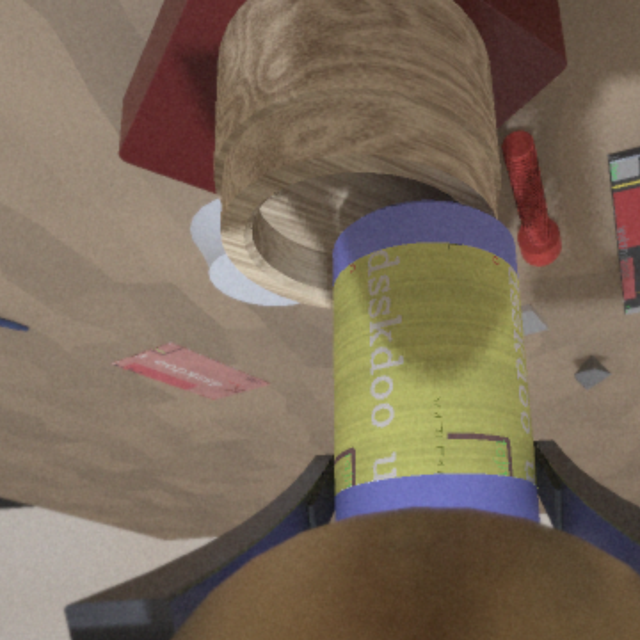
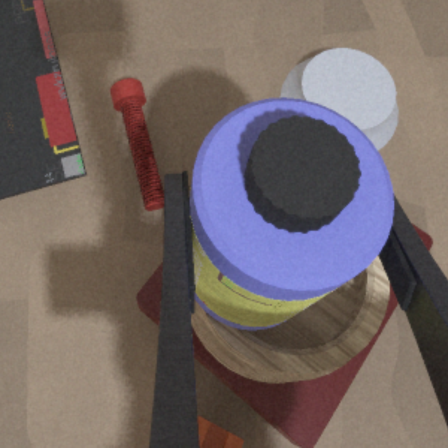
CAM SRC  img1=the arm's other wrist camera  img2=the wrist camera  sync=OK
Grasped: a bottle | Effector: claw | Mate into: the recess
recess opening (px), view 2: (290, 264)
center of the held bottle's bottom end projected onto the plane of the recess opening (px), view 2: (246, 261)
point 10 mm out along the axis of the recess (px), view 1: (364, 281)
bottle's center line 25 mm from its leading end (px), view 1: (428, 336)
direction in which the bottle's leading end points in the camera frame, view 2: [-0.01, 0.47, 0.88]
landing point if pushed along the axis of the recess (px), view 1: (423, 246)

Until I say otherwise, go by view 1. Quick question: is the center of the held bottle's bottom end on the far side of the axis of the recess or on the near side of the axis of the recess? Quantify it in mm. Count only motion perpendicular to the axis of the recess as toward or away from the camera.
0.4 mm to the far side
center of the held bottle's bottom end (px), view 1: (424, 250)
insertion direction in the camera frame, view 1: [-0.06, -0.96, 0.27]
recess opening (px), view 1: (363, 247)
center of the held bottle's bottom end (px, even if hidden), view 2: (246, 260)
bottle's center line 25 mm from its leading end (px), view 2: (257, 243)

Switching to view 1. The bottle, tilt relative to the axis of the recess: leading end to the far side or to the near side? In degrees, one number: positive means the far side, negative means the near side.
0

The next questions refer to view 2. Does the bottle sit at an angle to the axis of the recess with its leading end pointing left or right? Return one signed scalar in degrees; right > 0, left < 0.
-1
